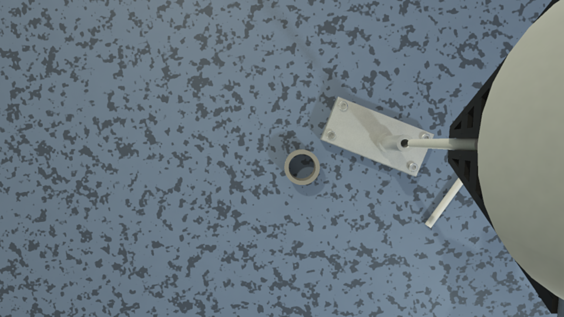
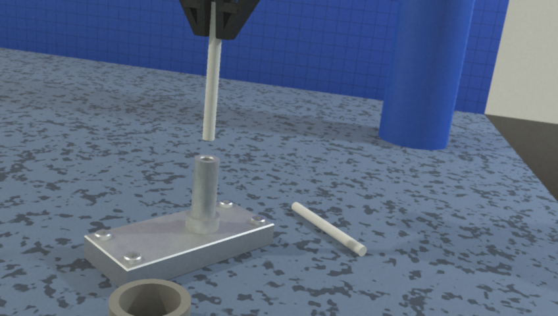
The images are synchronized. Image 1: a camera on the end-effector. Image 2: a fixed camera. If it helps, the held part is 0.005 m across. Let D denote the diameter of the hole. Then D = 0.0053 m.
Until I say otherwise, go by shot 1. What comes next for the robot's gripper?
It's lined up and straight, so push it straight in.
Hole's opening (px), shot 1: (405, 143)
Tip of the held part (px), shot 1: (411, 143)
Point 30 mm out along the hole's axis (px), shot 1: (431, 143)
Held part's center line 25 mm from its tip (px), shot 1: (435, 143)
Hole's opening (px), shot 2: (206, 158)
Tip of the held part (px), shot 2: (208, 139)
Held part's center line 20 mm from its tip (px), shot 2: (211, 92)
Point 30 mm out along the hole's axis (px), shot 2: (211, 89)
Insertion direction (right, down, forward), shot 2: [-0.10, 0.95, 0.29]
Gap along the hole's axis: 8.7 mm
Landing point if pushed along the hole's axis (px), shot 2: (206, 158)
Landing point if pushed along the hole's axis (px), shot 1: (405, 143)
